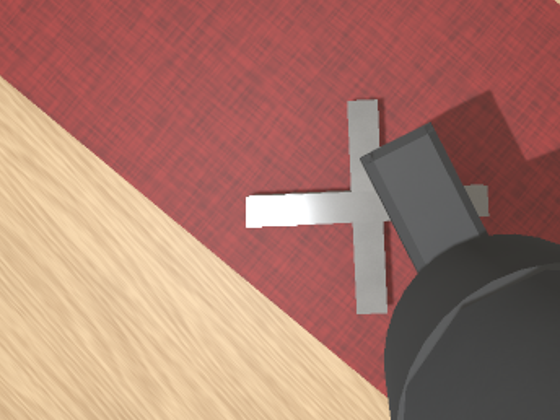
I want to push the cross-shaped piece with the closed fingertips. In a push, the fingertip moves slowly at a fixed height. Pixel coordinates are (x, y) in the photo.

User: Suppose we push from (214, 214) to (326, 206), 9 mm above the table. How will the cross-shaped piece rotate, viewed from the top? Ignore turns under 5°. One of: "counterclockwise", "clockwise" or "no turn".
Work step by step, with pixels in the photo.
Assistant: In the photo, it goes mostly right.
The center of mass is at (366, 205).
The push's line passes through the center of mass.
Pushing right, through the center of mass, slides it with almost no turn.
Answer: no turn
